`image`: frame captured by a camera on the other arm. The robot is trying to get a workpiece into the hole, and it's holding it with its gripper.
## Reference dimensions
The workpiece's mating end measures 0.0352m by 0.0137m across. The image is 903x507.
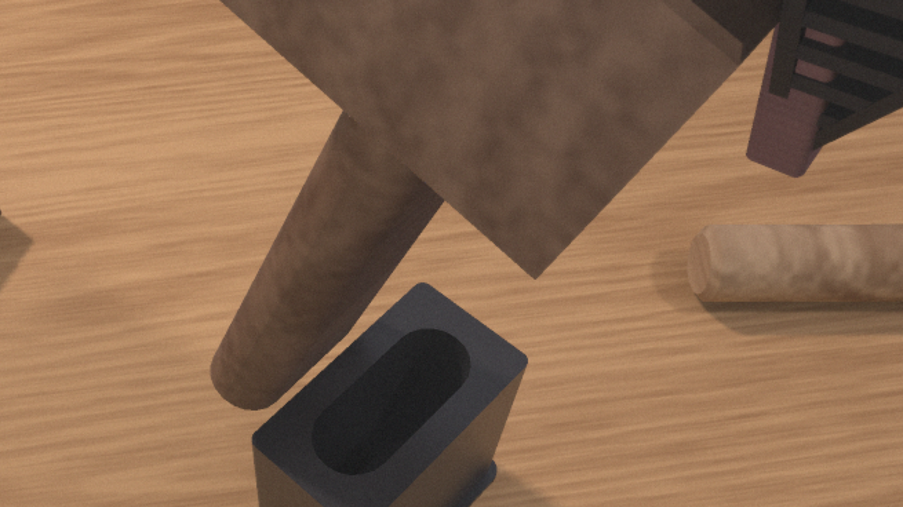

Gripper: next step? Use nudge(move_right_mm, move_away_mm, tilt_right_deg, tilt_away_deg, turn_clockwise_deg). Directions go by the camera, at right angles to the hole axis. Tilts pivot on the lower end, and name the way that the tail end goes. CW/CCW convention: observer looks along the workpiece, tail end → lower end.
nudge(20.4, -7.0, -19, 0, 4)

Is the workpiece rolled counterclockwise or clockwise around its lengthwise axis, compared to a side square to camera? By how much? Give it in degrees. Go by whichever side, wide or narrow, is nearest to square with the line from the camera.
13° clockwise

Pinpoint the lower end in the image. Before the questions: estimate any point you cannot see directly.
(283, 344)

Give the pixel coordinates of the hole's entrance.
(392, 398)

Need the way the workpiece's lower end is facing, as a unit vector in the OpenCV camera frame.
[-0.32, 0.47, 0.82]

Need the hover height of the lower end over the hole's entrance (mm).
5.6

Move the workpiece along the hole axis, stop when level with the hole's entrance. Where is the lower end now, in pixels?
(284, 360)

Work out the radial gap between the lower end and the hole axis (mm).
21.5
